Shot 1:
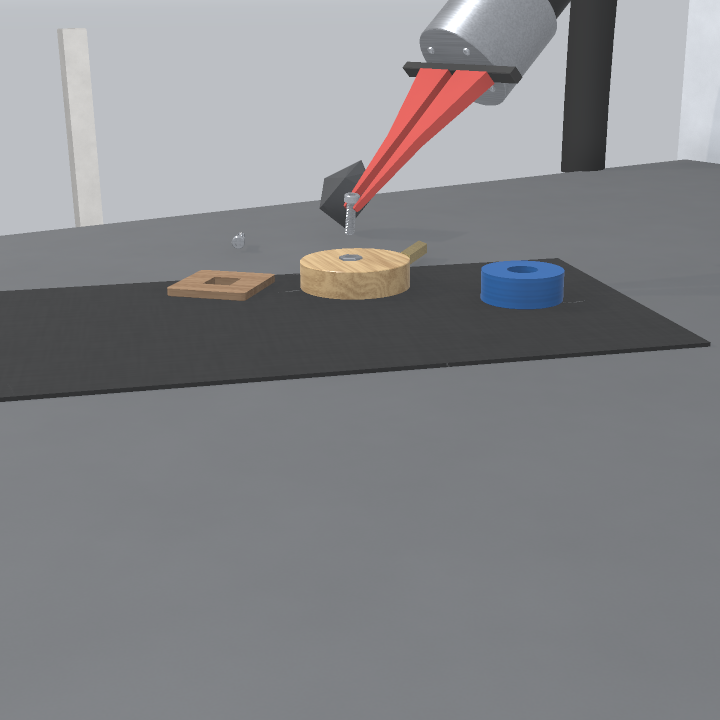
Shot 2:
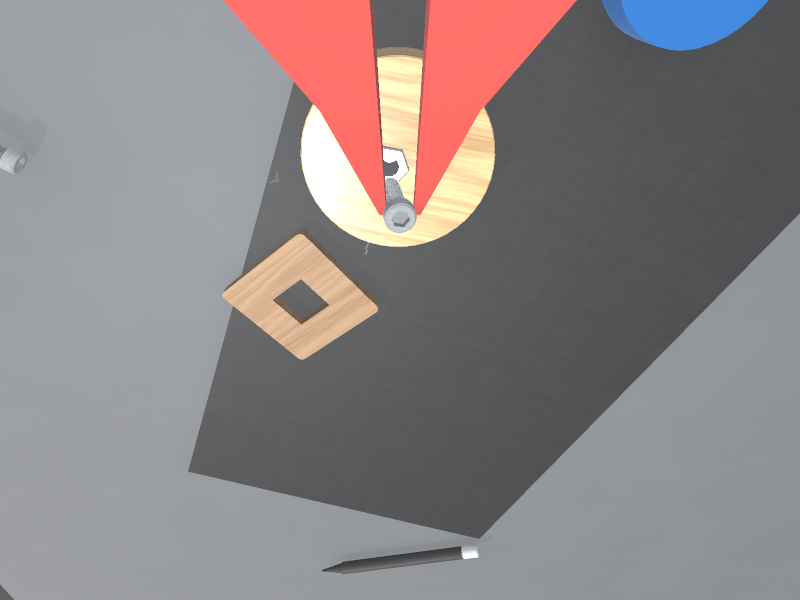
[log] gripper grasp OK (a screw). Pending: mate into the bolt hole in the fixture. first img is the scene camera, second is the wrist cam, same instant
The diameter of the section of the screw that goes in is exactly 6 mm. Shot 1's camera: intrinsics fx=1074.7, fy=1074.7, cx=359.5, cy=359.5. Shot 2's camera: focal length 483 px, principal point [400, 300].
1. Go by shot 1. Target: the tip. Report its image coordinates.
[349, 233]
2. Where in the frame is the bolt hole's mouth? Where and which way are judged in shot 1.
[350, 256]
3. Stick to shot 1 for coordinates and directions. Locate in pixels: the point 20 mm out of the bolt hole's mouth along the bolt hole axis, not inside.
[350, 223]
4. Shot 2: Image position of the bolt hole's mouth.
[388, 166]
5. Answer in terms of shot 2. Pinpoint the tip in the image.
[390, 186]
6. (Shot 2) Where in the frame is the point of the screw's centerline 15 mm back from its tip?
[396, 205]
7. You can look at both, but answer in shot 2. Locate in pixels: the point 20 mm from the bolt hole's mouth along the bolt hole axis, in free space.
[387, 189]
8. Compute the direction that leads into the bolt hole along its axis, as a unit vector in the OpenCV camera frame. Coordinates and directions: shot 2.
[0.00, -0.58, 0.81]
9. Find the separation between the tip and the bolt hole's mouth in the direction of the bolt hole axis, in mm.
14.3 mm
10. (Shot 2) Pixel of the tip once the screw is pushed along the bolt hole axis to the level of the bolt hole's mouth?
[390, 170]
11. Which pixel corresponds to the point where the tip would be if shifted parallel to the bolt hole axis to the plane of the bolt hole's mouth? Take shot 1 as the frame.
[349, 256]
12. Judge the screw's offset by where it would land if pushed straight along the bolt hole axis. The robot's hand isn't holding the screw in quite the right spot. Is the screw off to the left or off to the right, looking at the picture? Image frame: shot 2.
It's off to the right.
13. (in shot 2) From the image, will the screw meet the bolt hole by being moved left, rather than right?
Yes
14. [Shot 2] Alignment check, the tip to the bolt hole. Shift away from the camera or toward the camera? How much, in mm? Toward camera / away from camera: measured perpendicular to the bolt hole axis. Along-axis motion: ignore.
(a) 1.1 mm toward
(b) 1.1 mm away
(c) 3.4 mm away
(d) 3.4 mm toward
a
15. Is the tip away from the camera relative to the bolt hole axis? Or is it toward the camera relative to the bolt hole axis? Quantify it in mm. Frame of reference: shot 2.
Away, 1.1 mm
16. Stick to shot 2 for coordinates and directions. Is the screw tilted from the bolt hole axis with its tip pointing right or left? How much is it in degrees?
Left, 8 degrees
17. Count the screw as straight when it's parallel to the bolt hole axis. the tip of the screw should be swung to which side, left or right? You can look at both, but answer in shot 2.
right
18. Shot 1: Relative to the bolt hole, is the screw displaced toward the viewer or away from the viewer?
Toward the viewer
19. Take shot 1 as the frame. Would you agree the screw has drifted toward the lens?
Yes
